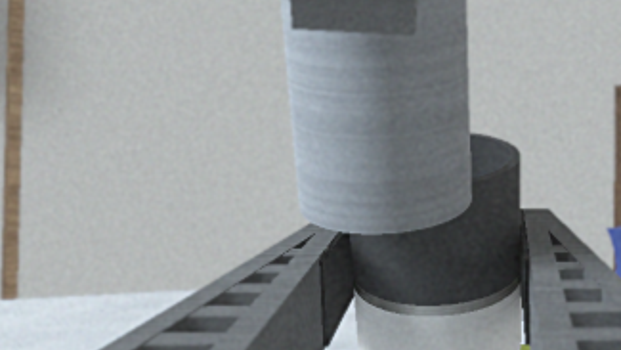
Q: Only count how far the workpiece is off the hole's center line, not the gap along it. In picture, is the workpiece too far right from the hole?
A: No
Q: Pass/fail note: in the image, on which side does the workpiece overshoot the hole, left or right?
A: Left
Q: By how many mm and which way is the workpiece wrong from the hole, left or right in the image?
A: 7.3 mm left
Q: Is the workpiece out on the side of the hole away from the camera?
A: No
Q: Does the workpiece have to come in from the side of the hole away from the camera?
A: No
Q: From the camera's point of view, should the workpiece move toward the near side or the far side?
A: Toward the far side.
